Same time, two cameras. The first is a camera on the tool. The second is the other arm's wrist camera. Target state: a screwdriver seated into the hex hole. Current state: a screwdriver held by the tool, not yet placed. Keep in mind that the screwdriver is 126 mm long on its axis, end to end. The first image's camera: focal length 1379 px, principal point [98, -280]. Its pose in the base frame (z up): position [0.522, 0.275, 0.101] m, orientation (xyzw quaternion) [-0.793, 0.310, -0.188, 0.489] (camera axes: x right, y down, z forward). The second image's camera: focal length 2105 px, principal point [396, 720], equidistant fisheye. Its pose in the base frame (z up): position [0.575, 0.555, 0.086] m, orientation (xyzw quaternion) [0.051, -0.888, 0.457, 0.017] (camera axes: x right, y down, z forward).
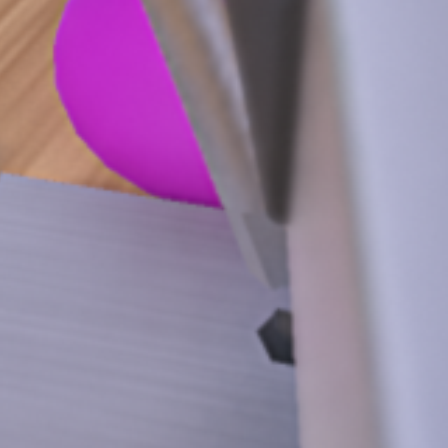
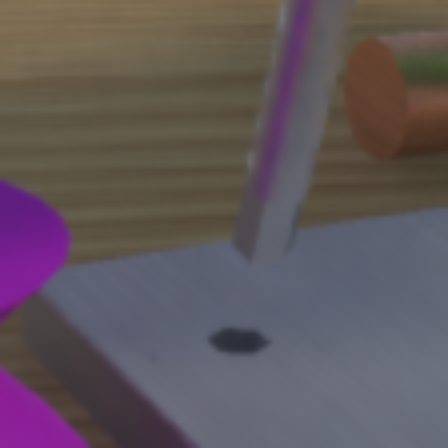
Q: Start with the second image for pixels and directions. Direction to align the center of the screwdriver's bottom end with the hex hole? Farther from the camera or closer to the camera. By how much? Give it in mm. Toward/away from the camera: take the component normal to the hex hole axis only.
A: 0.2 mm farther
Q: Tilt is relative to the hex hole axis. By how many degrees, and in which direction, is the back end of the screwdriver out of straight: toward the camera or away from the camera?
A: 20°, toward the camera
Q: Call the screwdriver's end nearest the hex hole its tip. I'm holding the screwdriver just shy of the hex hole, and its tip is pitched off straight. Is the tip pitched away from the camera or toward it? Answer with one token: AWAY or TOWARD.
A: AWAY
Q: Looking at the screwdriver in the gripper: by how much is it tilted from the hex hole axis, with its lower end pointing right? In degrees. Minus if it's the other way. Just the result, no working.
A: -7
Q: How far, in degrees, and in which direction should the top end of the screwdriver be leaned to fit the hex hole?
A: 7° to the left
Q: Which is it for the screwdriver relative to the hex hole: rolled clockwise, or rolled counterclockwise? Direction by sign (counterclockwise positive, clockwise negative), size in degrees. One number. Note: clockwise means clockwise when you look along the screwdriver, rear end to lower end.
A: 14
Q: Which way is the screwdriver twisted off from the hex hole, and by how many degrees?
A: Counterclockwise, 14°
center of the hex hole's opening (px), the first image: [293, 338]
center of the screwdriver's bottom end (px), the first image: [286, 265]
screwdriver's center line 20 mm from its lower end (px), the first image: [222, 102]
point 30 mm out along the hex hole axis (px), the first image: [312, 115]
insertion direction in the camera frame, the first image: [0.00, 0.89, 0.45]
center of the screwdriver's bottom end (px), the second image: [262, 247]
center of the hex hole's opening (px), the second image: [238, 341]
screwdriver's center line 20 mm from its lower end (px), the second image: [293, 114]
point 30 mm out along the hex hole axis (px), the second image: [250, 98]
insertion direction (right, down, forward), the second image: [-0.08, 0.81, 0.58]
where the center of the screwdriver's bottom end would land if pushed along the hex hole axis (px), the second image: [257, 342]
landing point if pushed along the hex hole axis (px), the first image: [279, 350]
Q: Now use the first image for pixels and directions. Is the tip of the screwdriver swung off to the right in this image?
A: Yes.
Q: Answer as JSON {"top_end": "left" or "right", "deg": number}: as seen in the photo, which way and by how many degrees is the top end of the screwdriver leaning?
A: {"top_end": "left", "deg": 21}
